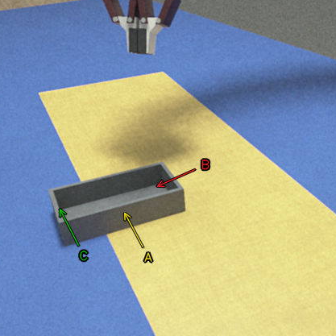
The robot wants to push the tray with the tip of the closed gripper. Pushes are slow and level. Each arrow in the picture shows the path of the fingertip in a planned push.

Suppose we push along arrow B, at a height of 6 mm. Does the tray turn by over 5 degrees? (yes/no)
no
